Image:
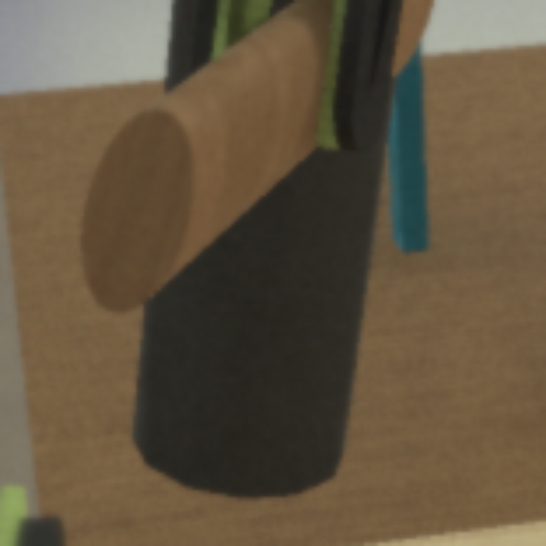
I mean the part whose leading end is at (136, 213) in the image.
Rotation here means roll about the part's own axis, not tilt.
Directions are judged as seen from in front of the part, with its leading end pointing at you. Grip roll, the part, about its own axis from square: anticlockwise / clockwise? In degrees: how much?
17 degrees clockwise
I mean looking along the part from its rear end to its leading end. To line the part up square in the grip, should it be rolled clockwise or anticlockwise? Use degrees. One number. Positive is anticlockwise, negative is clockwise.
-17
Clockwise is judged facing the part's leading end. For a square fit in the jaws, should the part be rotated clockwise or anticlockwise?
Anticlockwise
